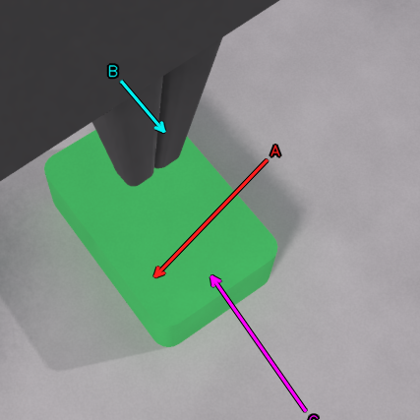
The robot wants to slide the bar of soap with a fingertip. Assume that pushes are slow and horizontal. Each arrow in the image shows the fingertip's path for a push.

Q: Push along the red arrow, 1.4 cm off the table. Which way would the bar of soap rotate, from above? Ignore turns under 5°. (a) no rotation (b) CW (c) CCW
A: b
